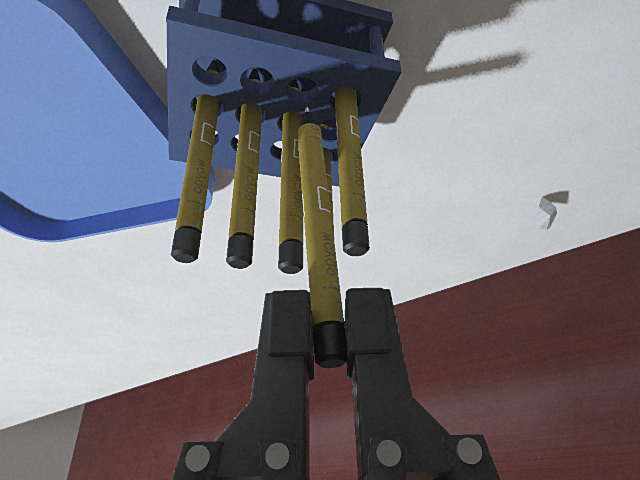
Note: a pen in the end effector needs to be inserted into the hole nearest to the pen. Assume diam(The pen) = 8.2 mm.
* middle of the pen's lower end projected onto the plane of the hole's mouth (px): (306, 94)

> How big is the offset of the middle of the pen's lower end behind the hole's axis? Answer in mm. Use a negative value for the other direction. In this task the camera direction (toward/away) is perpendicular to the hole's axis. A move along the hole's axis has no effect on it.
1.2

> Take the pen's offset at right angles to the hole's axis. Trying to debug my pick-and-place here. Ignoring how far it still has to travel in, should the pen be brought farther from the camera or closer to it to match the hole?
Closer
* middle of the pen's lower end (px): (306, 108)
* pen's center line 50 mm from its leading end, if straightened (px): (307, 224)
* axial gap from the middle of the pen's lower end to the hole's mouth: 7.4 mm
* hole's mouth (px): (302, 91)
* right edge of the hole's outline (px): (318, 91)

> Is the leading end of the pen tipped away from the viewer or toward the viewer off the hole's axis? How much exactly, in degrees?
away, 4.1°

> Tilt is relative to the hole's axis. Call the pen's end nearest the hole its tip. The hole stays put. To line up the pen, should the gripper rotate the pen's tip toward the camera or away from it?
Rotate the tip 4.1° toward the camera.
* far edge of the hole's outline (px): (303, 103)

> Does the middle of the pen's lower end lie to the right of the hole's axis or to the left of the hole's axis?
right

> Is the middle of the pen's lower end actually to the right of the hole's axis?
yes
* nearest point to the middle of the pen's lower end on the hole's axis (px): (302, 105)
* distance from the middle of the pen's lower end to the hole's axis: 1.9 mm
